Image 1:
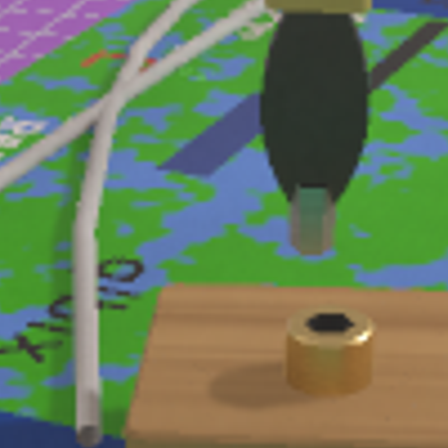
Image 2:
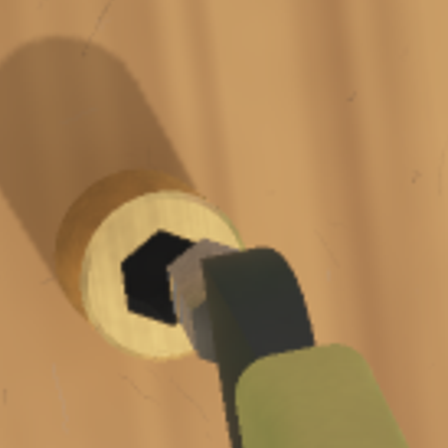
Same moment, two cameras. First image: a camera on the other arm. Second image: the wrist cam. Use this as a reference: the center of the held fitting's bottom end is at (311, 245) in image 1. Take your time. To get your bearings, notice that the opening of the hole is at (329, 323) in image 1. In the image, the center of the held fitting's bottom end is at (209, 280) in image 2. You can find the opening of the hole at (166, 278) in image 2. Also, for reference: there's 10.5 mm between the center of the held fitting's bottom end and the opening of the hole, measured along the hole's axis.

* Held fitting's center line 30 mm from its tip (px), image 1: (317, 20)
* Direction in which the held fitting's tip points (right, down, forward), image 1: [0.01, 0.77, 0.64]
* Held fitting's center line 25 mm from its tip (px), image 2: (286, 414)
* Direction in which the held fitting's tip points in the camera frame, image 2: [-0.15, -0.35, 0.92]
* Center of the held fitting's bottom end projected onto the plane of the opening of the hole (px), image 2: (163, 241)
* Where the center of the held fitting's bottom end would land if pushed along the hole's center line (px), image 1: (310, 322)
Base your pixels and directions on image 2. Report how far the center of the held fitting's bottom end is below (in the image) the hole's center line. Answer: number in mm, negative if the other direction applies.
-2.4
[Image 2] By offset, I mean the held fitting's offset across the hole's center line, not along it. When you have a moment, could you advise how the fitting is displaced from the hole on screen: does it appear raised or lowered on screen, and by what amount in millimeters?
Raised, 2.4 mm
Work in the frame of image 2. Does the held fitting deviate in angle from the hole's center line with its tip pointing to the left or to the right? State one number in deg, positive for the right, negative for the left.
7
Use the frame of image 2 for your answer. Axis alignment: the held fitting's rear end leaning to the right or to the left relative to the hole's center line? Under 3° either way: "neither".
Left
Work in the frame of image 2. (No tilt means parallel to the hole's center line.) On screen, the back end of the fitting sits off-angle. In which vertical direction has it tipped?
Down
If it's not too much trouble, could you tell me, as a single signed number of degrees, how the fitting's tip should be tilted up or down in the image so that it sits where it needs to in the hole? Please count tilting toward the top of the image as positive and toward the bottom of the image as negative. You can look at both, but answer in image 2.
-2°
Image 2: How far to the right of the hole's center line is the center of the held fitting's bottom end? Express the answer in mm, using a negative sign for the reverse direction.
-0.2
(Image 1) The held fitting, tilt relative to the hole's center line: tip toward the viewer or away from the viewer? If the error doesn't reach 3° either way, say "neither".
Away
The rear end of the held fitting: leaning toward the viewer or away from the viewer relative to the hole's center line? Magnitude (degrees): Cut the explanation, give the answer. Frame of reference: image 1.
Toward, 7°
